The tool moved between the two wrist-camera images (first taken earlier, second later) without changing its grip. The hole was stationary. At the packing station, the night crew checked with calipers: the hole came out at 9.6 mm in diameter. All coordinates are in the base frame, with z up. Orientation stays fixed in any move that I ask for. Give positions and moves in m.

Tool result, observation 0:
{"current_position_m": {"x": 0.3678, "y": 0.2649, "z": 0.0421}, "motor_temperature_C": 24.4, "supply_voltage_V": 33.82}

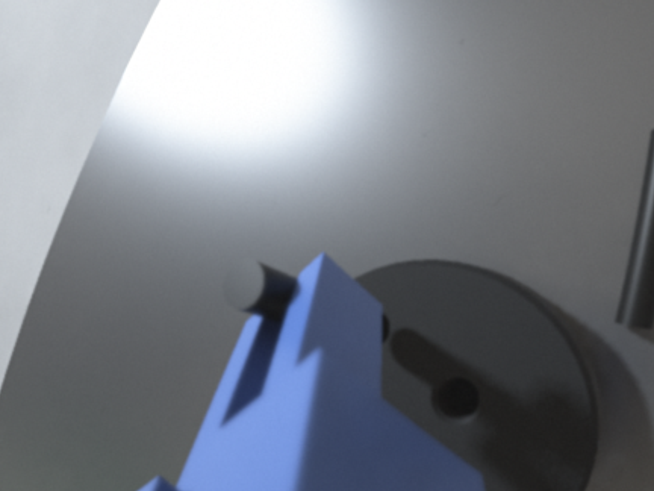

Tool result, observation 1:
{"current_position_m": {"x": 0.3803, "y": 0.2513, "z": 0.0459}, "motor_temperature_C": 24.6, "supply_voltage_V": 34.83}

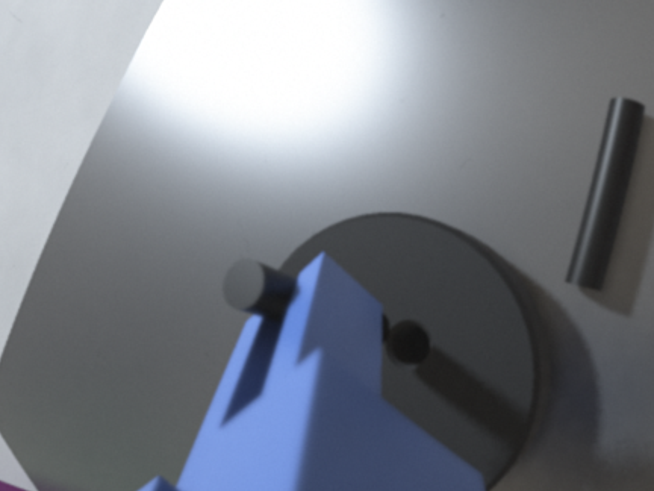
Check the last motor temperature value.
24.6 C

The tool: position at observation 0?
{"x": 0.3678, "y": 0.2649, "z": 0.0421}
